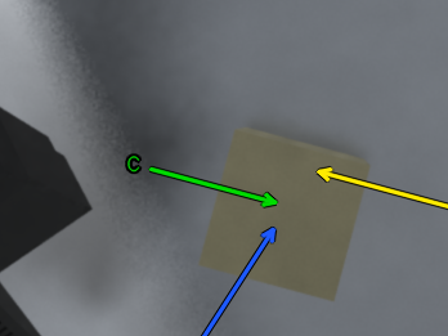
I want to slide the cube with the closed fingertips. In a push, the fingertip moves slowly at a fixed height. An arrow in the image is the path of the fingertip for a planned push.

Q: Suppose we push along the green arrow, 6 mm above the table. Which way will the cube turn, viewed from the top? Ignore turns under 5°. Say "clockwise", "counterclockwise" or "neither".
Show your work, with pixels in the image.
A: The push goes from (151, 169) to (274, 202).
In the image, it goes mostly right.
The center of mass is at (286, 208). Projected to the push's height, it's at (288, 203).
The push's line passes through the center of mass.
Pushing right, through the center of mass, slides it with almost no turn.
Answer: neither
